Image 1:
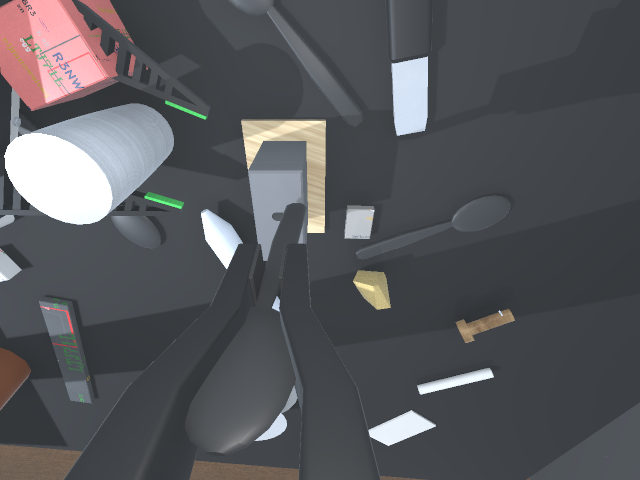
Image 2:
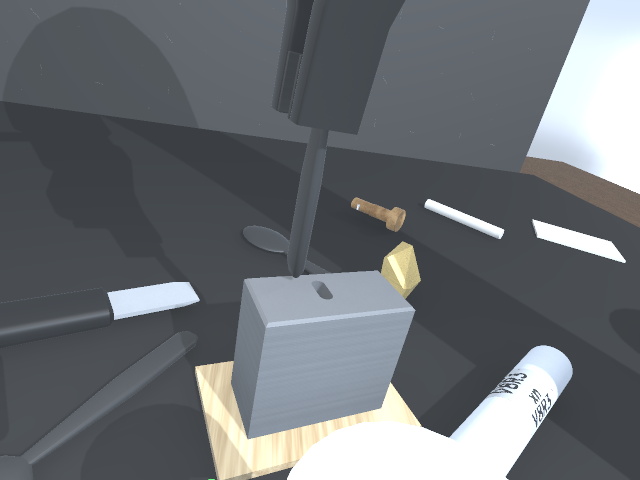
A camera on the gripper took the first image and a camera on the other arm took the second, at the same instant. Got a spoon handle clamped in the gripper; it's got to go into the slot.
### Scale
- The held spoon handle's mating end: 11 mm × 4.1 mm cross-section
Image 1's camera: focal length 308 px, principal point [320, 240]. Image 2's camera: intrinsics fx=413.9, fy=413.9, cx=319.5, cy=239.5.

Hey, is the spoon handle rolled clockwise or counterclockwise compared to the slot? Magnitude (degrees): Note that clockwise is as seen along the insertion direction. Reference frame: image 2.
0°

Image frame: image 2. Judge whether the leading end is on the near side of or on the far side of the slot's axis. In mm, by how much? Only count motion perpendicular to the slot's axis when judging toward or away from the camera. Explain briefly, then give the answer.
Image 2: leading end at [293, 272], slot at [322, 289]
Image 1: leading end at [297, 205], slot at [283, 216]
Let g be the gap along the axis, d the offset away from image 2's camera, and s the offset to the right in image 2
s ≈ -11.4 mm
In image 2 it looks 3.8 mm out along the axis: 0.85 g + 0.53 d + 0.02 s = 3.8
In image 1 it looks 6.2 mm across the axis (right is positive): 0.97 d - 0.25 s = 6.2
Solving: g = 2.6 mm, d = 3.5 mm
Answer: Far side, 3.5 mm

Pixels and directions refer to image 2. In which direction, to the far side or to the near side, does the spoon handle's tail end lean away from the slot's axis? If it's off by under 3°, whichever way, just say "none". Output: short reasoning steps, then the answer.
If it were straight, the spoon handle would be seen about 60° from end-on
It's seen about 55° from end-on
Its tail end leans 60 - 55 = 5° to the near side, so its leading end points to the far side
Answer: Near side
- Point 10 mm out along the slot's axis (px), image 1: [281, 226]
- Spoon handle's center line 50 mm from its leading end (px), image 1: [279, 260]
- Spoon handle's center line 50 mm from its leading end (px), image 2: [317, 141]
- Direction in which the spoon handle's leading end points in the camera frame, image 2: [-0.18, 0.84, 0.51]
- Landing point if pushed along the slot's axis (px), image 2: [292, 278]
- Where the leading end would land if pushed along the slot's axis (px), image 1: [297, 202]

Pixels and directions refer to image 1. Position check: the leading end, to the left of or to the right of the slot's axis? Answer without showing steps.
Right

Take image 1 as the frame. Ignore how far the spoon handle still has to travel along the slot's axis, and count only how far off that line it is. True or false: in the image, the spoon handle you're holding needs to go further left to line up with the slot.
True

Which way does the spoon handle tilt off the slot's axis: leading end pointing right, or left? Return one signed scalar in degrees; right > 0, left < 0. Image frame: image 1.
+5

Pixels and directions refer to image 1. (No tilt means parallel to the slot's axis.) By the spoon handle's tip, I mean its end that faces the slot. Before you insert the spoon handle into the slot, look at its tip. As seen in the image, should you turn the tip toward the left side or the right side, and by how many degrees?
The left side, 5 degrees

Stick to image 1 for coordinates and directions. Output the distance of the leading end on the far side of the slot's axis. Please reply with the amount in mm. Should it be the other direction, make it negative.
-10.0
